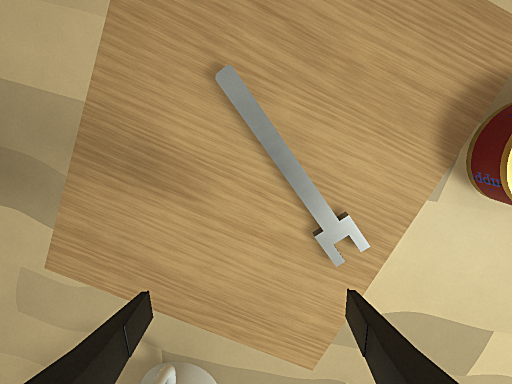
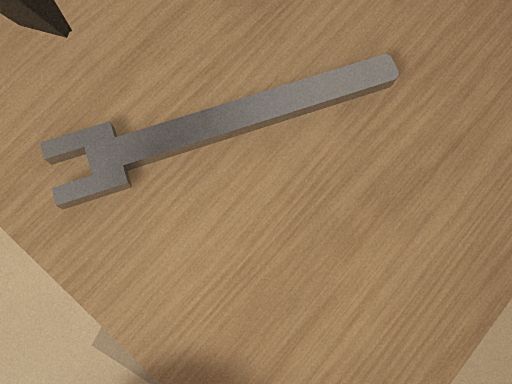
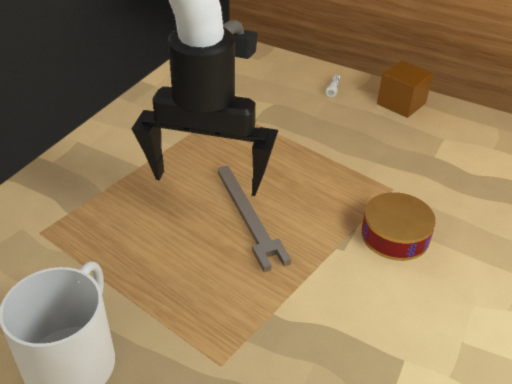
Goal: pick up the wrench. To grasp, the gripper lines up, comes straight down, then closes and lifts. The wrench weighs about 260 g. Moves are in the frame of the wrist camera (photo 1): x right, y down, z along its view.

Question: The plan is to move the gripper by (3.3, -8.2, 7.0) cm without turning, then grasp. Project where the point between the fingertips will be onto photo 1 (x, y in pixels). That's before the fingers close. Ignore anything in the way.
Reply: (290, 167)

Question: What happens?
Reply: It's held firmly, and lifts cleanly.
